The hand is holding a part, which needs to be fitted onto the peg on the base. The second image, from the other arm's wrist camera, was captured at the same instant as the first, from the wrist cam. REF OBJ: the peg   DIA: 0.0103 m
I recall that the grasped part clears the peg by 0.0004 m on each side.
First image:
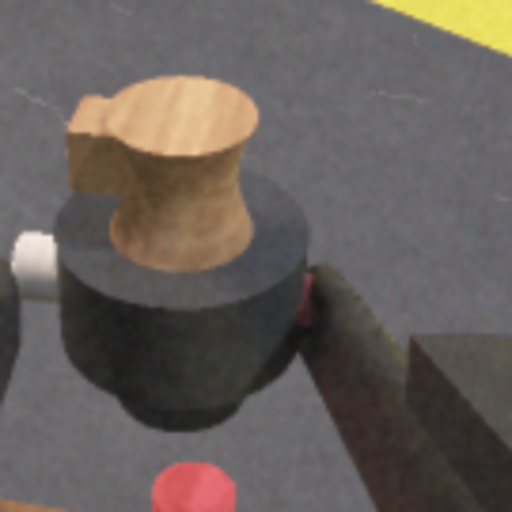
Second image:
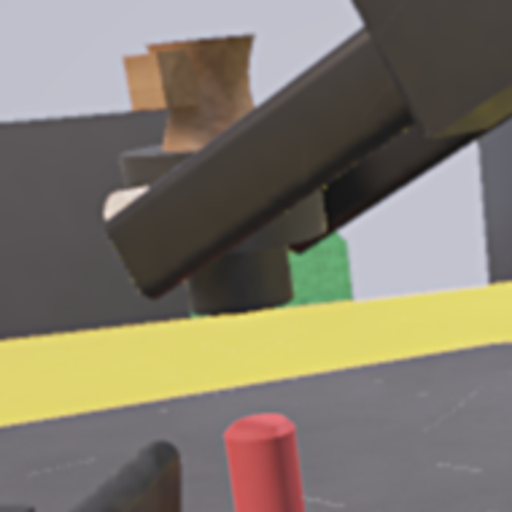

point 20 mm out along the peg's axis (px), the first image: [202, 366]
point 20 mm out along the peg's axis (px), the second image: [240, 289]
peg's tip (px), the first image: [194, 485]
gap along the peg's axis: 18 mm
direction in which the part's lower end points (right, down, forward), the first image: [0.00, 0.79, 0.61]

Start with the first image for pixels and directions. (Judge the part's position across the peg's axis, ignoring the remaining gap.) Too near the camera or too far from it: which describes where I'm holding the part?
Too near the camera.

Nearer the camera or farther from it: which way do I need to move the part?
Farther from it.
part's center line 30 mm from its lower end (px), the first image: [181, 167]
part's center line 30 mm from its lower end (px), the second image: [208, 87]
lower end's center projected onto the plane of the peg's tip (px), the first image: [175, 496]
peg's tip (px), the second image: [258, 422]
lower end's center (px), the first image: [181, 388]

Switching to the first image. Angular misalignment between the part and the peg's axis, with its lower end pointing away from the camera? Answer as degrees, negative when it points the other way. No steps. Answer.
0

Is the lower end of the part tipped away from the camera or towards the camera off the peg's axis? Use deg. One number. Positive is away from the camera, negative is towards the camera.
0
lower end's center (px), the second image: [243, 305]
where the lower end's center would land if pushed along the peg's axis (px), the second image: [260, 427]

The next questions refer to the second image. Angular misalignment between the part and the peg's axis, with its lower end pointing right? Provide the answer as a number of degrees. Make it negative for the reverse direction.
1

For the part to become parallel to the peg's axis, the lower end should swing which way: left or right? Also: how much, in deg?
left, 1°
